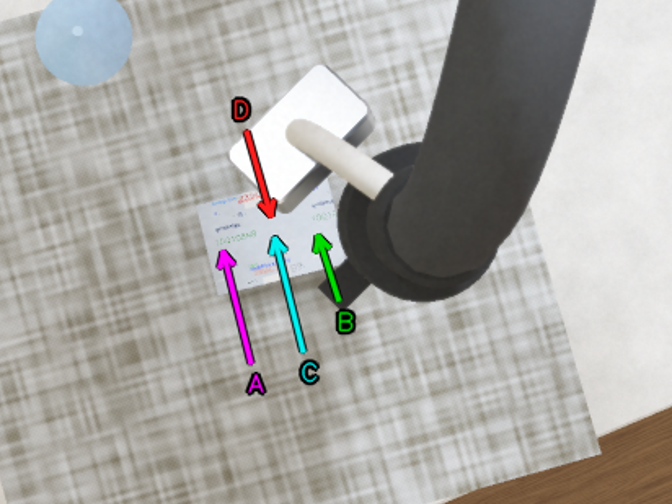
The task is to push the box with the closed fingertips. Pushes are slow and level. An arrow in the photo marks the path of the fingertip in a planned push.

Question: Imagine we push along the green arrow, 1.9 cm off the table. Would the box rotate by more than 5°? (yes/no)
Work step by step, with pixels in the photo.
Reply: The push goes from [338, 299] to [318, 236].
In the photo, it goes mostly up.
The center of mass is at [273, 235].
The push's line passes right of the center of mass.
Pushing up, right of the center of mass, turns it counterclockwise.
Answer: yes
